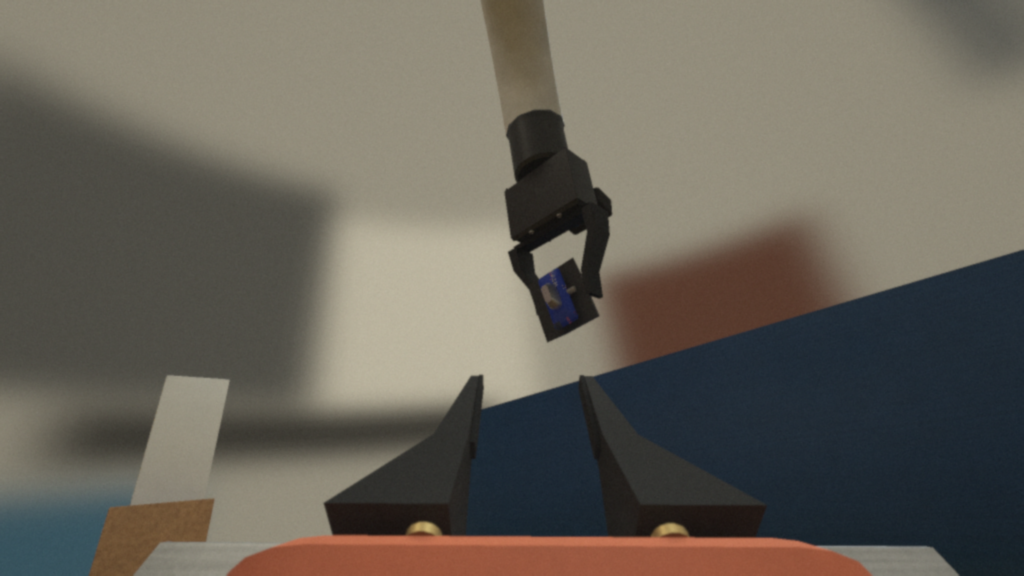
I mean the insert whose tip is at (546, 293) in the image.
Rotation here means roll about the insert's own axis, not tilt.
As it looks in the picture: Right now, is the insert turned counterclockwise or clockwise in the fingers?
counterclockwise

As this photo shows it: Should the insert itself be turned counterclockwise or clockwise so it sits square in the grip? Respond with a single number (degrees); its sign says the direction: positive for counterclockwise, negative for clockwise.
-10.5

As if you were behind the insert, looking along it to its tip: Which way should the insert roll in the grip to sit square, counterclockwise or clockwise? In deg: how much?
counterclockwise, 10.5 degrees

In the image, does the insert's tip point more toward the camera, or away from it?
toward
